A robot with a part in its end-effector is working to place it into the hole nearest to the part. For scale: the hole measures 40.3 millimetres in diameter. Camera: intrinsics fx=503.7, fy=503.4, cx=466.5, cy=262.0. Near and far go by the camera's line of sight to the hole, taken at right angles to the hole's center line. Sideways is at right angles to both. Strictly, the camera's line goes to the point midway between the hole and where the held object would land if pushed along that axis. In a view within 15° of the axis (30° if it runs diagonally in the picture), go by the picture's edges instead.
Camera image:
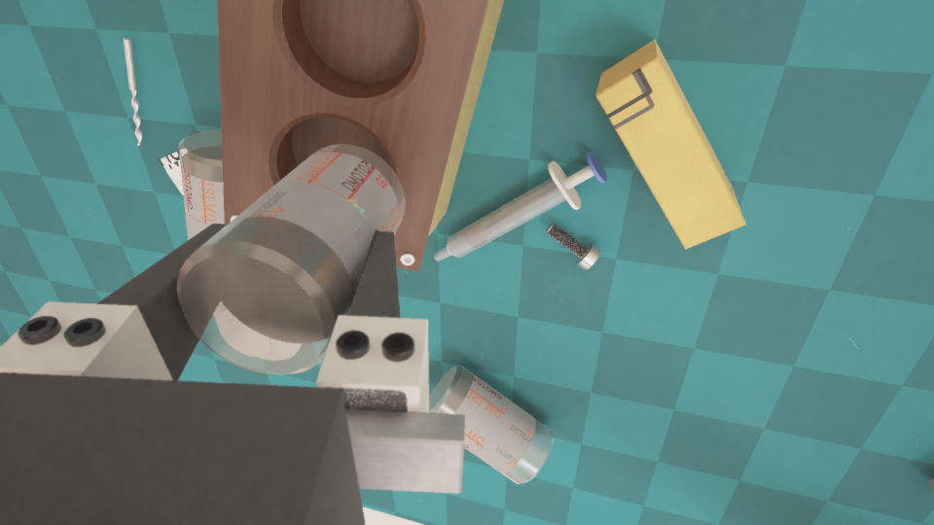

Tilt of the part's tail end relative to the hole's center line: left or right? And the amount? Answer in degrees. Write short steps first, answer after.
Leading end at (353, 195)
50 mm back along its center line: (287, 276)
If it were straight, that would be at (311, 292)
The difference has a component of 28.8 px left
At about 4.25 px/mm, that's 28.8 / 4.25 = 6.8 mm
Its tail end leans asin(6.8 / 50) = 8° that way, so its leading end points right
So: Left, 8°

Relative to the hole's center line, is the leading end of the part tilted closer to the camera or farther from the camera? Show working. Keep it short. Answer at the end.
If it were straight, the part would be seen about 32° from end-on
It's seen about 31° from end-on
Its tail end leans 32 - 31 = 1° closer to the camera, so its leading end points farther from the camera
So: Farther
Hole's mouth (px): (333, 175)
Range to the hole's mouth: 18.3 cm
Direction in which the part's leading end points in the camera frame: [0.13, -0.51, 0.85]
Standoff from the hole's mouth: 12.7 mm
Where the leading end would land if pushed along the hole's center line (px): (361, 177)
